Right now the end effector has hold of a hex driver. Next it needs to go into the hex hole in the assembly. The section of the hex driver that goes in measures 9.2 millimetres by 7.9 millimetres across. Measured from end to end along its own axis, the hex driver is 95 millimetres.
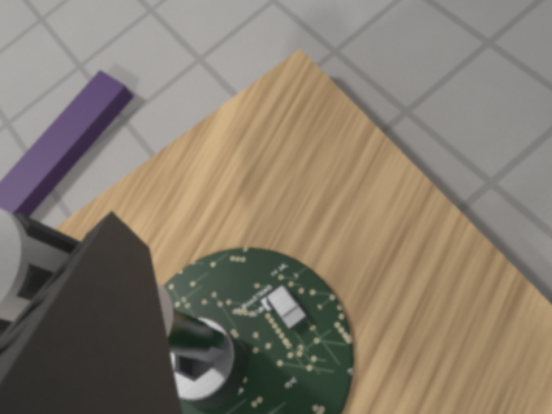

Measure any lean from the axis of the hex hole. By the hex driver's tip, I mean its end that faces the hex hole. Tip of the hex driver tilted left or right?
Right

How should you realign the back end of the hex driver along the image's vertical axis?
Tilt it up

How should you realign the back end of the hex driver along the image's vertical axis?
Tilt it up

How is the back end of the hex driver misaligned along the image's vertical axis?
Tilted down

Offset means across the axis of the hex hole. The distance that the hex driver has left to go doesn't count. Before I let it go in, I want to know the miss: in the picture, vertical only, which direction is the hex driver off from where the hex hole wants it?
Up

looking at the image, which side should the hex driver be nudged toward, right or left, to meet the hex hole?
left

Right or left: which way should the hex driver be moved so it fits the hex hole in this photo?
left

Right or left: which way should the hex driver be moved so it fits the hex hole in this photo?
left
